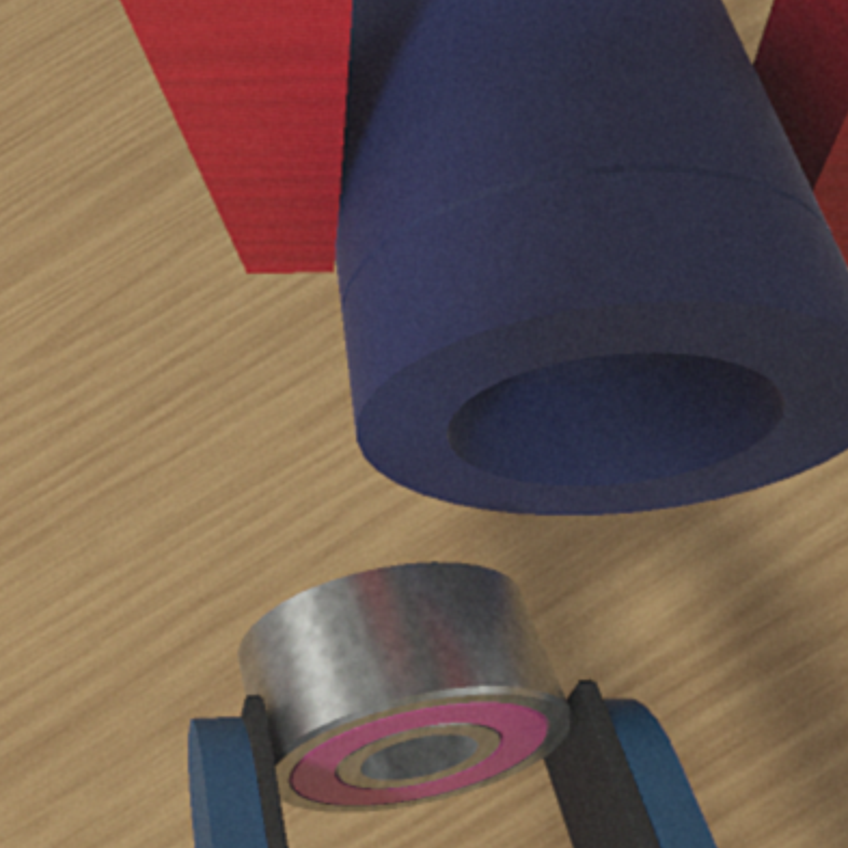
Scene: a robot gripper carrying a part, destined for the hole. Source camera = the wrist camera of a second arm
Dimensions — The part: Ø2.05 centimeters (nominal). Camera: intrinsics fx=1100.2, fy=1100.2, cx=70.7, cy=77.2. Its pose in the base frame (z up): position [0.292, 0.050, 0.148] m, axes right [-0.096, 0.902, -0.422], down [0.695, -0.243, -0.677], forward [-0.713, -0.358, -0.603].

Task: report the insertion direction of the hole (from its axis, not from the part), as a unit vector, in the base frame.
[-1.00, 0.00, 0.09]

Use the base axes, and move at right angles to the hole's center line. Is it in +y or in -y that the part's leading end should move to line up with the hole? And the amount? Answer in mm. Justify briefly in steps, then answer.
Move right ≈ 17.5 mm, along [-0.01, 0.99, -0.10]
Move away from the camera ≈ -8.0 mm, along [-0.09, -0.11, -0.99]
y: 17.5 × 0.99 + -8.0 × -0.11 = 18.2 mm
Answer: 18.2 mm +y

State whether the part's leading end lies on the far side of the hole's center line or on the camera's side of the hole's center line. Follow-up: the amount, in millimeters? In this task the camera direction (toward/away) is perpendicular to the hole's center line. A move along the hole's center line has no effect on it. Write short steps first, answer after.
Leading end at [379, 632], hole at [608, 426]
Gap along the axis ≈ 10.2 mm
Pushed straight in, it lands at [362, 489]
Its miss has a component of 44.6 px away from the camera
Scale that way ≈ 5.55 px/mm
Offset = 44.6 / 5.55 = 8.0 mm
Answer: 8.0 mm to the far side

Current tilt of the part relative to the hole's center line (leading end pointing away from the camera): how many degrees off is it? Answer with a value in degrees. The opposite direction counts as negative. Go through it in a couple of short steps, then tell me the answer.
If it were straight, the part would be seen about 75° from end-on
It's seen about 69° from end-on
Its rear end leans 75 - 69 = 6° towards the camera, so its leading end points away from the camera
Answer: +6

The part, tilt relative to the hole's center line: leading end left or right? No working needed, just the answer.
left

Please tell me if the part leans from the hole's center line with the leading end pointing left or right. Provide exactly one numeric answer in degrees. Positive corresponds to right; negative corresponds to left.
-12

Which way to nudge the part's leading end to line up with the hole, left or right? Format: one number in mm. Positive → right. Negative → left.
+17.5

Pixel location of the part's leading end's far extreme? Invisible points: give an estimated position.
[401, 682]

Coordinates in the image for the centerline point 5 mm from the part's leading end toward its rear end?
[403, 708]

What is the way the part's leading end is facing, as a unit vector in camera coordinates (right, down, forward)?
[-0.11, -0.64, 0.76]

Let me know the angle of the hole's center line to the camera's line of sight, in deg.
67

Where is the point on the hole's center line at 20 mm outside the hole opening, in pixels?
[703, 771]

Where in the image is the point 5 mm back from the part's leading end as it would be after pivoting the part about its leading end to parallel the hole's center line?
[388, 712]

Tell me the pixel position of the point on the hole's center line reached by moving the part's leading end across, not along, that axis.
[652, 586]
